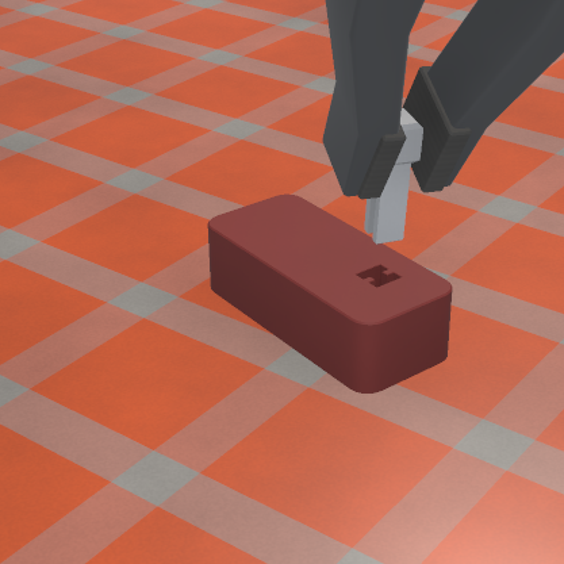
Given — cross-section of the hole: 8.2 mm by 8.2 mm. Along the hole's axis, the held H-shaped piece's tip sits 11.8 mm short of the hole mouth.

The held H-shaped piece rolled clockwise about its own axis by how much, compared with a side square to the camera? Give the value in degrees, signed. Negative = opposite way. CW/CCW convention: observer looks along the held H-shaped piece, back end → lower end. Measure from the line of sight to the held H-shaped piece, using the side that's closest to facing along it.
-27
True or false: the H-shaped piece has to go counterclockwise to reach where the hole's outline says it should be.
True.
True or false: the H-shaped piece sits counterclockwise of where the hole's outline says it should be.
False.
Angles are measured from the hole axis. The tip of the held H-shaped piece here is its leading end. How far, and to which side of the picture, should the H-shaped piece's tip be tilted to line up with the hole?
3° to the right
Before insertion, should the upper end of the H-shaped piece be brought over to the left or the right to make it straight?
left
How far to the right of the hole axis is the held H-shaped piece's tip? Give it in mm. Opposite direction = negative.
0.9
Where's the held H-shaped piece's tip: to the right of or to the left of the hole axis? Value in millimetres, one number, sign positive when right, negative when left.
0.9
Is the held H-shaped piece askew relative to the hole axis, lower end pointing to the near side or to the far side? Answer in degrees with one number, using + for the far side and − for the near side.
3
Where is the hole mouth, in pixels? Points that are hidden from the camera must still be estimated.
[378, 275]
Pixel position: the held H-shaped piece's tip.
[383, 235]
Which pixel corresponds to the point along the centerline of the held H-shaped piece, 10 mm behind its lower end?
[386, 199]
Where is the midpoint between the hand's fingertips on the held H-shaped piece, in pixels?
[387, 161]
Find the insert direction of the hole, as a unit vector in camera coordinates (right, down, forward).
[-0.01, 0.86, 0.50]
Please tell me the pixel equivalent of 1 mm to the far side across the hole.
2.0
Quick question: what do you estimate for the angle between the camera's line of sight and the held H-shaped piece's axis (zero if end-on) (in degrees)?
59°
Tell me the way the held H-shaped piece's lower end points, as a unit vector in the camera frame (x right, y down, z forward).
[-0.05, 0.83, 0.56]
